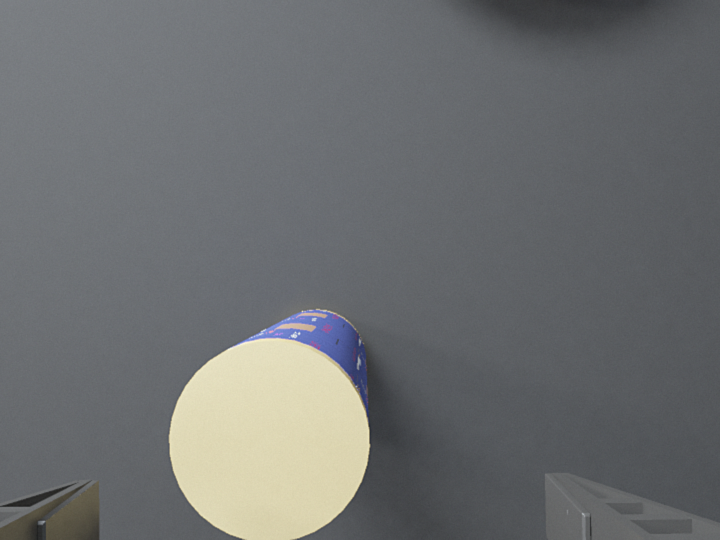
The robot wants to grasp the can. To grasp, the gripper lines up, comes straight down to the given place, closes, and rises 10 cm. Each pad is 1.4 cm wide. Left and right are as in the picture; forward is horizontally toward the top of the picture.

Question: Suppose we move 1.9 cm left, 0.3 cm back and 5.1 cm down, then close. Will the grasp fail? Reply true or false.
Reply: false

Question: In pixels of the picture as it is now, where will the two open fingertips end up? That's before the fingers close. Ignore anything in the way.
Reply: (124, 448) and (429, 443)
